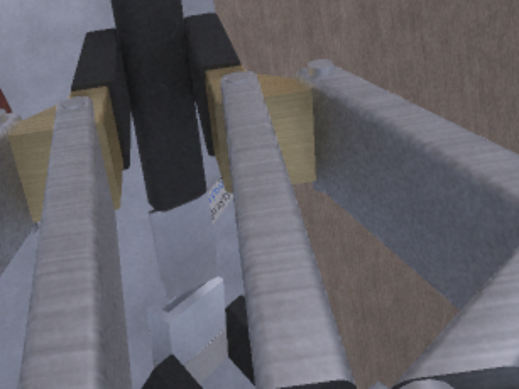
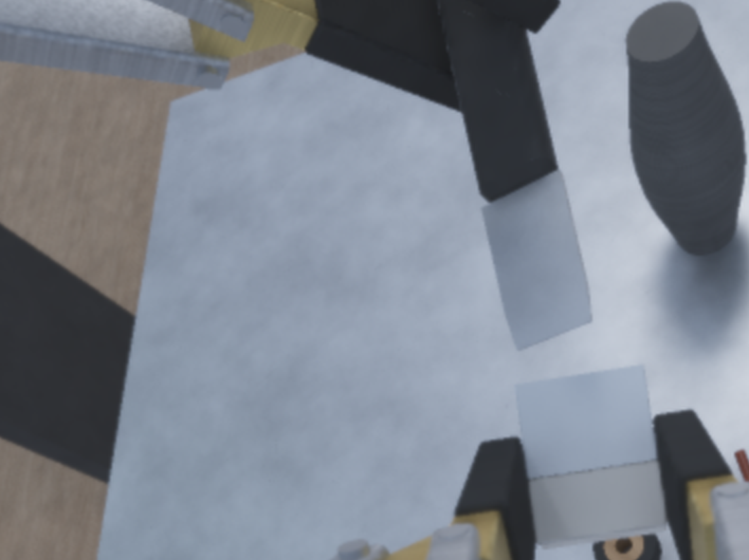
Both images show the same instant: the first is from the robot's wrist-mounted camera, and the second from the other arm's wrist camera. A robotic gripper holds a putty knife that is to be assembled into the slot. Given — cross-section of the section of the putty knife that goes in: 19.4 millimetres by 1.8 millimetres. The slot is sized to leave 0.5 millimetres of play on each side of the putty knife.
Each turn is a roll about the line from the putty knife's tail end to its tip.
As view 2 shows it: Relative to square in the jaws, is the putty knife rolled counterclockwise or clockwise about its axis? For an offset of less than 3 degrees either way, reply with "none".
clockwise
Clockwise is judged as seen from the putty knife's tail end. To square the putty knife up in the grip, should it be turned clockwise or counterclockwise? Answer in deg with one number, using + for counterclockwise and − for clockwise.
-25
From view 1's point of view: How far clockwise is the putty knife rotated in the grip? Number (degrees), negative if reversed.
-25
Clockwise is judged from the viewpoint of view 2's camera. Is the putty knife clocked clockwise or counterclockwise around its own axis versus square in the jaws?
clockwise
